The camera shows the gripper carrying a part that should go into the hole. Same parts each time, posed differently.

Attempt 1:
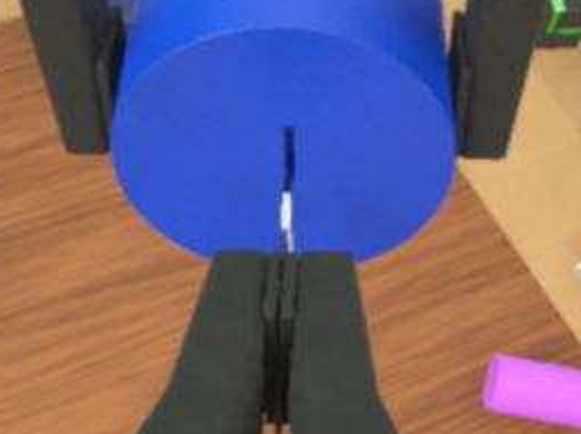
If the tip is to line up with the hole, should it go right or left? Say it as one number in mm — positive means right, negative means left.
0.0

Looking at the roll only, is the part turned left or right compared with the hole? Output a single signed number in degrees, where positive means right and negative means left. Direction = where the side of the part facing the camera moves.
0

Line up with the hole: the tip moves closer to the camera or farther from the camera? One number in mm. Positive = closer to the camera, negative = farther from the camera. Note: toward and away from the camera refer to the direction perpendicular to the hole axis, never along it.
0.0

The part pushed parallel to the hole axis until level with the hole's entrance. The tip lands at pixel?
(290, 157)

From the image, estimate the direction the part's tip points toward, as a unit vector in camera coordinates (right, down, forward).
[0.01, -0.82, 0.57]

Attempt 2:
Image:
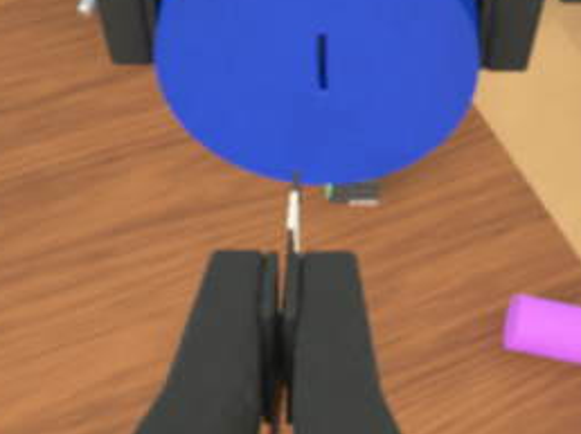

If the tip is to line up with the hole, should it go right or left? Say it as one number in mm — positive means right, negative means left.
2.7

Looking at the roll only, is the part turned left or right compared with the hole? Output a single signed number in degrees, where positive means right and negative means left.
1

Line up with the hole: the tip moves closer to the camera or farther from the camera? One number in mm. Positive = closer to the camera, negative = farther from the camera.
0.5

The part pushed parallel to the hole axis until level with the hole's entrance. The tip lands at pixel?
(305, 66)

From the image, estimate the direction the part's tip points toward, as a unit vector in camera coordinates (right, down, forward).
[0.06, -0.84, 0.53]
